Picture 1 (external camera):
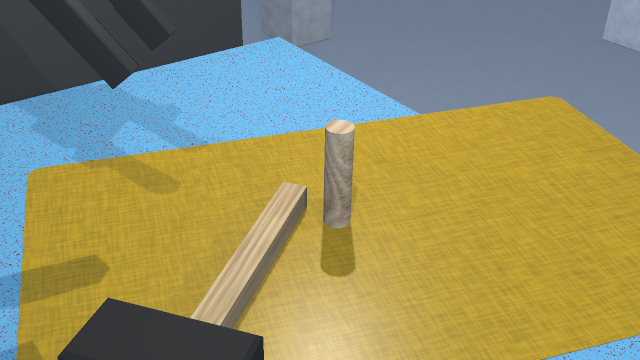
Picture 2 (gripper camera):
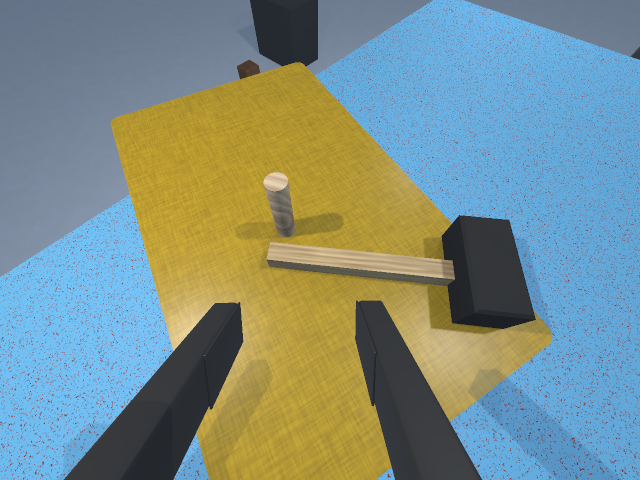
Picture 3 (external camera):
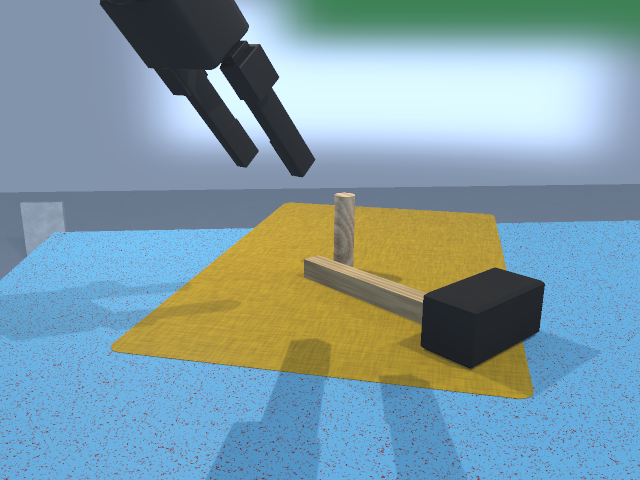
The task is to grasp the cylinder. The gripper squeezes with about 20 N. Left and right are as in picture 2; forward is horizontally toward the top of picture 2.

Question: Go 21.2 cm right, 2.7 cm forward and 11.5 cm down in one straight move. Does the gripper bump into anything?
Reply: Yes.
